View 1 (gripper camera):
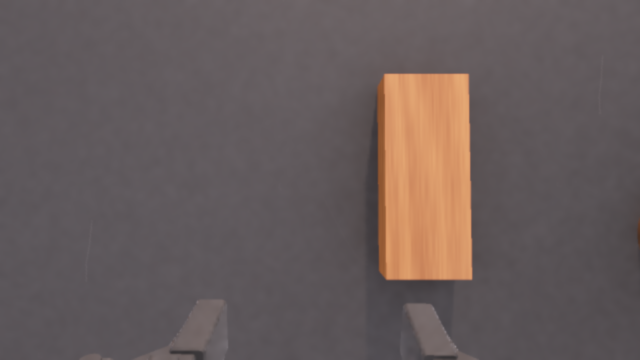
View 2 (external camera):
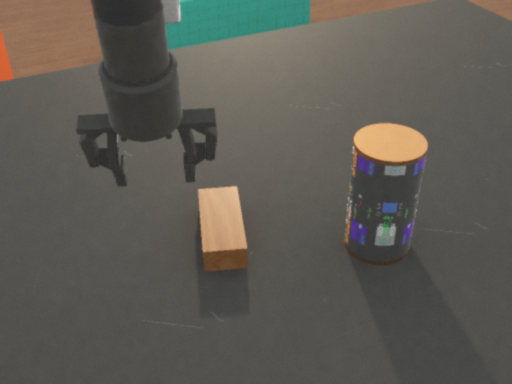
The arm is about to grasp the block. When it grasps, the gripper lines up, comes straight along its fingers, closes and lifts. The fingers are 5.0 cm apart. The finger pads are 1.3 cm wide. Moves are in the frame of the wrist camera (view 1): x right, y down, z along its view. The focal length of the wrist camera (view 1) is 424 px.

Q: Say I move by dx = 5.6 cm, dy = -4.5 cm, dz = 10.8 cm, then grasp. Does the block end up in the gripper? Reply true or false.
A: true

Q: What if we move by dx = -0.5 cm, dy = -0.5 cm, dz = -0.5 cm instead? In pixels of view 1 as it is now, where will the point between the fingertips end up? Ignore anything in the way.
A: (295, 315)

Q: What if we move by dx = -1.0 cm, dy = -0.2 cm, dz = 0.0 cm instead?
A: (280, 320)

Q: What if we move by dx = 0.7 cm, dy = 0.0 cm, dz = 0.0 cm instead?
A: (339, 327)

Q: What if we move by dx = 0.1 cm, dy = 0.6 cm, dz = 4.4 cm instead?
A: (317, 304)
